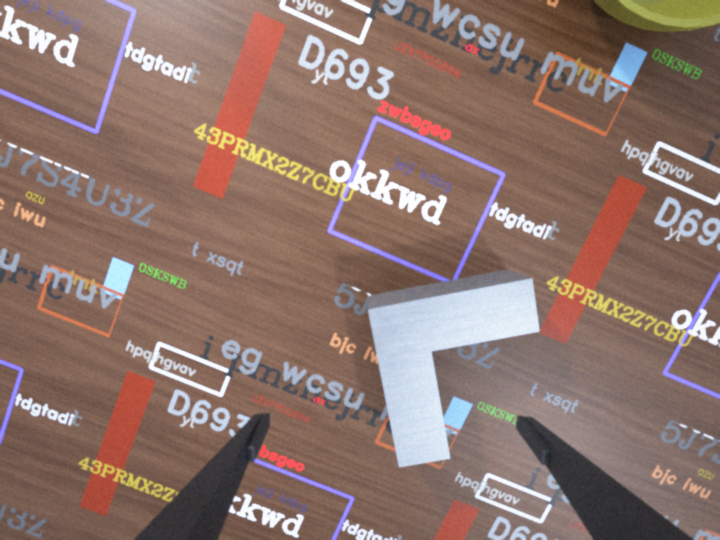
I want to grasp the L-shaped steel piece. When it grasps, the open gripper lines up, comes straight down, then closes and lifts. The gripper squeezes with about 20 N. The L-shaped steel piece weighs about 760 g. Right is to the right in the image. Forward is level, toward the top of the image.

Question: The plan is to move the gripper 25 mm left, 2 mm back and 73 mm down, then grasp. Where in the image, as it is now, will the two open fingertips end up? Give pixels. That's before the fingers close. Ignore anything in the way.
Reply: (255, 346) and (407, 348)

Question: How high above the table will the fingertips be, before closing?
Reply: 17 mm

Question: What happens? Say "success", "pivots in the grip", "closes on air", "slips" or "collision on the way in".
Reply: collision on the way in
